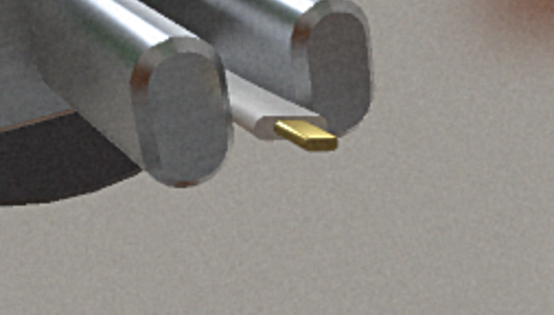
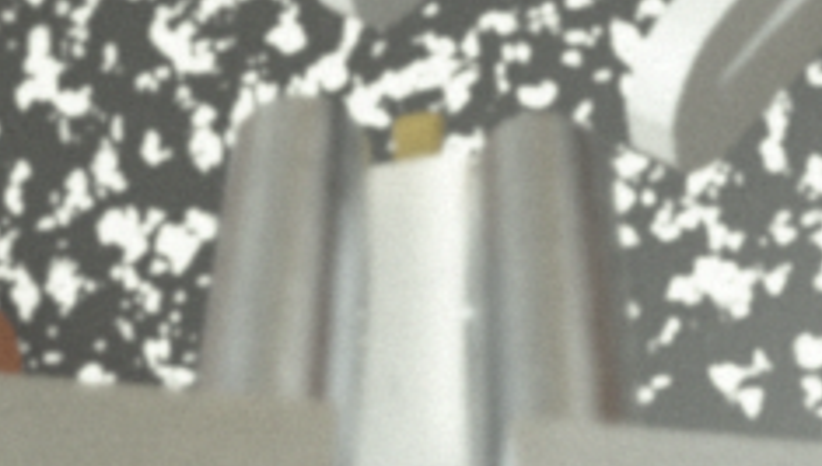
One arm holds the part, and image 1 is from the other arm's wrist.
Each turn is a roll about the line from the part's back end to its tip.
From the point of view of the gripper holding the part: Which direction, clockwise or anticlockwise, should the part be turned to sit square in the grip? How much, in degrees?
Clockwise, 17.1°

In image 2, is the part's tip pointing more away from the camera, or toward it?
Away
